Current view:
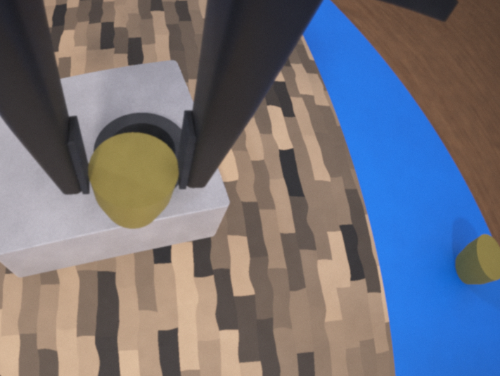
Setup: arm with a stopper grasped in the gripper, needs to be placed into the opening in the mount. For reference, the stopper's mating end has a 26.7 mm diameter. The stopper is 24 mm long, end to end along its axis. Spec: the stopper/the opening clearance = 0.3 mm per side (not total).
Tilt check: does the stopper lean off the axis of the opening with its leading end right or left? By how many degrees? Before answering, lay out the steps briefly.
Leading end at (132, 203)
20 mm back along its center line: (133, 174)
If it were straight, that would be at (131, 175)
The difference has a component of 2.2 px right
At about 3.14 px/mm, that's 2.2 / 3.14 = 0.7 mm
Its top leans asin(0.7 / 20) = 2° that way, so its leading end points left
=> 2° left

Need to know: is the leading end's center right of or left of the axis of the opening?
Left

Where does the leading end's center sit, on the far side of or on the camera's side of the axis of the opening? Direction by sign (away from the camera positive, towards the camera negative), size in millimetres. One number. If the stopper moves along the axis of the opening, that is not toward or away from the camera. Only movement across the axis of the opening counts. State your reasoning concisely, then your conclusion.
Leading end at (132, 203), opening at (141, 149)
Gap along the axis ≈ 3.7 mm
Pushed straight in, it lands at (133, 207)
Its miss has a component of 58.3 px towards the camera
Scale that way ≈ 2.19 px/mm
Offset = 58.3 / 2.19 = 26.6 mm
=> -26.6
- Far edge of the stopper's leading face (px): (132, 179)
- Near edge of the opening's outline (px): (142, 177)
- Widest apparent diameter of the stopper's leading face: 56 px
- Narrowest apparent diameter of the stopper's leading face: 49 px
